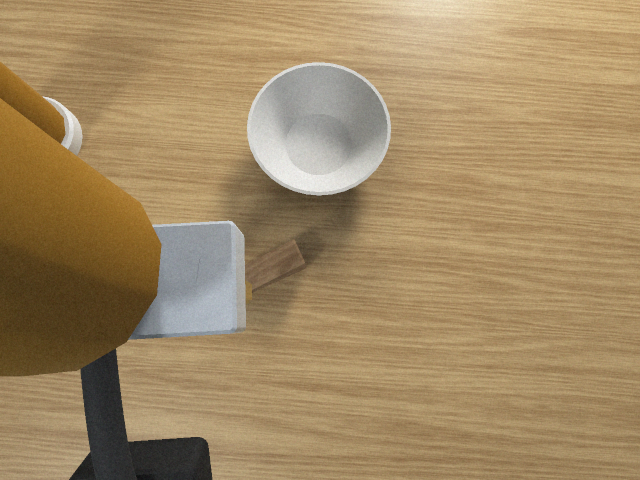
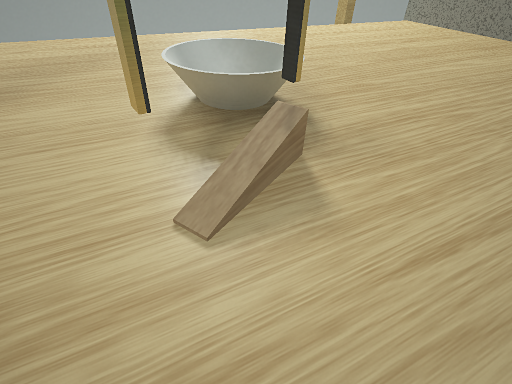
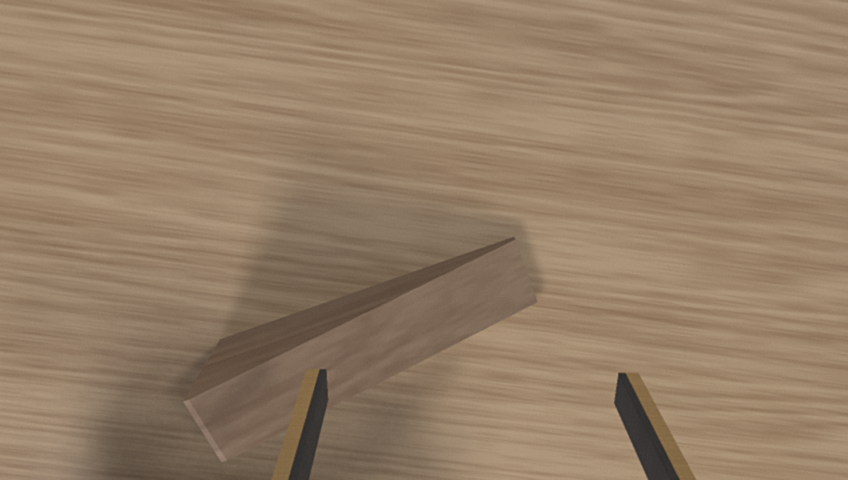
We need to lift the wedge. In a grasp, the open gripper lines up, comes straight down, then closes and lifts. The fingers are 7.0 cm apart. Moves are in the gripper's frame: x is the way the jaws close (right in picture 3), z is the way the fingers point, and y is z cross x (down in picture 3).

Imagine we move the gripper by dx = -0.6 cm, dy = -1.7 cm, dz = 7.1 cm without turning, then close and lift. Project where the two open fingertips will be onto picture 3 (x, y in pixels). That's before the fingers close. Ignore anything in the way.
(337, 218) and (545, 220)

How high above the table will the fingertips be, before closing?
0.5 cm

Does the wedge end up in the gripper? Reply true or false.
false

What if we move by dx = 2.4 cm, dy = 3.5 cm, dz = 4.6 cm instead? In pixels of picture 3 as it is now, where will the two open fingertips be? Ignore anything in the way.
(425, 392) and (637, 395)

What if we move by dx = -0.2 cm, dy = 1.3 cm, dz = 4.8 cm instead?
(347, 329) and (564, 332)
